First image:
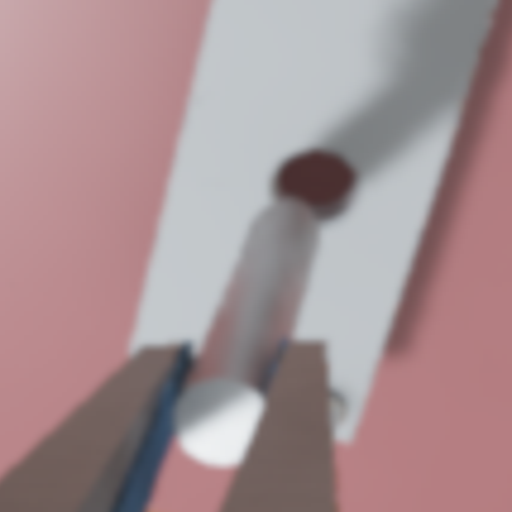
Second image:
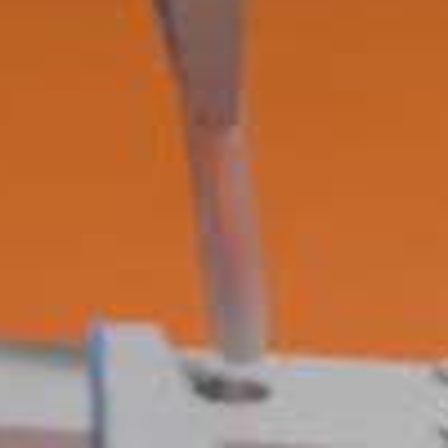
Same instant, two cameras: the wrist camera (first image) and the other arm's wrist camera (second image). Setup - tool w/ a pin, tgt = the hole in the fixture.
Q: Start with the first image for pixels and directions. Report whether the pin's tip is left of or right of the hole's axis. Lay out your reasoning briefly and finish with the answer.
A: Tip at [290, 219], hole at [315, 189]
Gap along the axis ≈ 6.1 mm
Pushed straight in, it lands at [292, 195]
Its miss has a component of 23.2 px left
Scale that way ≈ 8.07 px/mm
Offset = 23.2 / 8.07 = 2.9 mm
Answer: left

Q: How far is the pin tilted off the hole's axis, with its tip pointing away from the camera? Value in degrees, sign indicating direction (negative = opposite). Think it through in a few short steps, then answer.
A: Tip at [290, 219]
30 mm back along its center line: [253, 326]
If it were straight, that would be at [281, 366]
The difference has a component of 36.2 px closer to the camera
At about 8.03 px/mm, that's 36.2 / 8.03 = 4.5 mm
Its rear end leans asin(4.5 / 30) = 9° that way, so its tip points farther from the camera
Answer: +9

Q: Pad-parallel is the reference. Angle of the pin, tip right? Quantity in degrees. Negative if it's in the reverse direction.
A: 0
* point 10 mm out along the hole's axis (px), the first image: [314, 230]
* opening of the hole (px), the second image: [232, 388]
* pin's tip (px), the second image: [242, 356]
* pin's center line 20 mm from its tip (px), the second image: [227, 230]
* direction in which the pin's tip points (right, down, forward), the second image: [0.14, 0.93, 0.35]
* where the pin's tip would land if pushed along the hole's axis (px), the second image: [241, 396]

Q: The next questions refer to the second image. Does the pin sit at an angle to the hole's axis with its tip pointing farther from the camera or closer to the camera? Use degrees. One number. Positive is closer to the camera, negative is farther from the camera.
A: -7

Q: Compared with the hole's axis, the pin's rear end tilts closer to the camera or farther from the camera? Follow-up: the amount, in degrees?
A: 7 degrees closer
